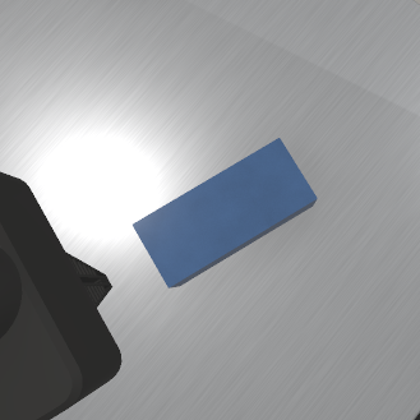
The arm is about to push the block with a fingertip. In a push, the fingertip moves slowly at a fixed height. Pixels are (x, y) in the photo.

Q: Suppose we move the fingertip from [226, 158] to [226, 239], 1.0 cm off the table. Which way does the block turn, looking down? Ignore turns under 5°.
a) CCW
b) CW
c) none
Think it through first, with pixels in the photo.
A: In the photo, it goes mostly down.
The center of mass is at [227, 214].
The push's line passes through the center of mass.
Pushing down, through the center of mass, slides it with almost no turn.
Answer: c
